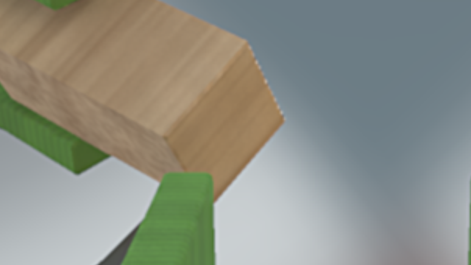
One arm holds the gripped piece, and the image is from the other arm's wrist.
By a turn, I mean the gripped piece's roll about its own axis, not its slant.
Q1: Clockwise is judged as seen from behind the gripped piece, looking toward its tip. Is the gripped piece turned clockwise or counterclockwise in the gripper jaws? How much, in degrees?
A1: Clockwise, 23°

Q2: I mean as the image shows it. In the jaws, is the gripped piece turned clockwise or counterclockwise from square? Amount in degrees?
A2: Counterclockwise, 23°

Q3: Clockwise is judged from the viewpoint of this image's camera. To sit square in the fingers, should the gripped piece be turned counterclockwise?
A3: No
